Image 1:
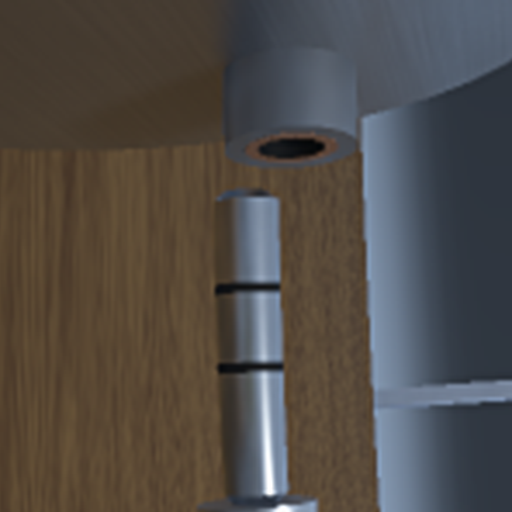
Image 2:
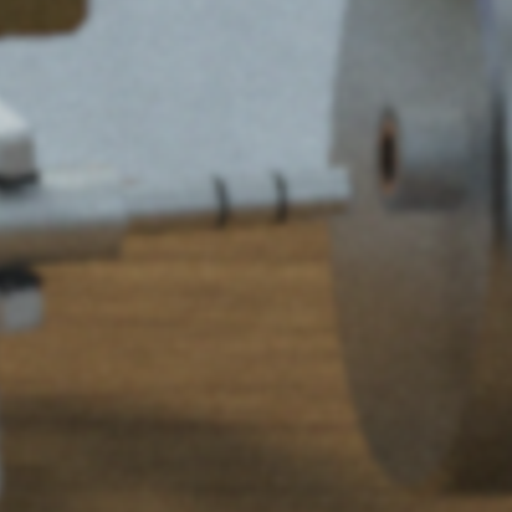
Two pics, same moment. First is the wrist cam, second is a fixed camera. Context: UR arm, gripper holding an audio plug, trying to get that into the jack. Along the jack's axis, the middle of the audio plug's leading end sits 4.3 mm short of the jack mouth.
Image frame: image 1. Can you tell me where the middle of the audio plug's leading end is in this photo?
[245, 192]
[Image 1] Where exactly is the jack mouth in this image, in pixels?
[291, 148]
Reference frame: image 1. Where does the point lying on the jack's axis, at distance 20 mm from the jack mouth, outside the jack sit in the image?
[299, 349]
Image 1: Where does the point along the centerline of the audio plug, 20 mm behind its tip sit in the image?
[251, 398]
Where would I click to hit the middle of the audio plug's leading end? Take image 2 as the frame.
[349, 192]
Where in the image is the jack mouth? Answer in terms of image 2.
[388, 158]
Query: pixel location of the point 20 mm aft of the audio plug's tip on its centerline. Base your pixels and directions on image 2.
[191, 205]
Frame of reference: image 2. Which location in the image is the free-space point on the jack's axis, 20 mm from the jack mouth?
[226, 160]
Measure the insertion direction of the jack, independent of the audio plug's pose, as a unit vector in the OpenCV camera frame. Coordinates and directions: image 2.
[1.00, -0.02, 0.08]
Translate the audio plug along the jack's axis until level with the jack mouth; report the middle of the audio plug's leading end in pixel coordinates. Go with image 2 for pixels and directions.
[383, 192]
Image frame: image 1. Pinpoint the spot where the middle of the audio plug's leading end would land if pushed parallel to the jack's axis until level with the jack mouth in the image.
[244, 151]
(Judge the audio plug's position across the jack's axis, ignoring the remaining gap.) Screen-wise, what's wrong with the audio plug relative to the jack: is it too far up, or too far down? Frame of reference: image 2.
It's too far down on the screen.
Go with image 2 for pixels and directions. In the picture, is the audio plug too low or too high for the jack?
It's too low in the picture.
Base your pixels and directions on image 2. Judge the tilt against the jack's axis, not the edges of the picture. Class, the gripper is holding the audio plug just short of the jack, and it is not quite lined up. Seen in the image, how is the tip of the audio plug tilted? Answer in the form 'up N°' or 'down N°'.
up 3.8°
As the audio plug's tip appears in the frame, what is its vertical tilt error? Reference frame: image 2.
Tip tilted up
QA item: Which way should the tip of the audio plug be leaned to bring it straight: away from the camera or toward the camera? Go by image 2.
The tip should be leaned 4.8° toward the camera.
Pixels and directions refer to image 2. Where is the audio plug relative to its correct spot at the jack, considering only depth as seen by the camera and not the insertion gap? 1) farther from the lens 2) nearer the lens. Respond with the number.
1
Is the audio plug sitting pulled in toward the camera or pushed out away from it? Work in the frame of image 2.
Pushed out away from the camera, 2.0 mm.
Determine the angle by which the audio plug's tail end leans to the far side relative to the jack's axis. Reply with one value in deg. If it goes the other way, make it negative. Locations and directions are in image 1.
+6.0
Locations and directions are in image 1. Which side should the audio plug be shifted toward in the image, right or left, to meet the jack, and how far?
Right, 4.6 mm
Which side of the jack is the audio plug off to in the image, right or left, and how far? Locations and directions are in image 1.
Left, 4.6 mm
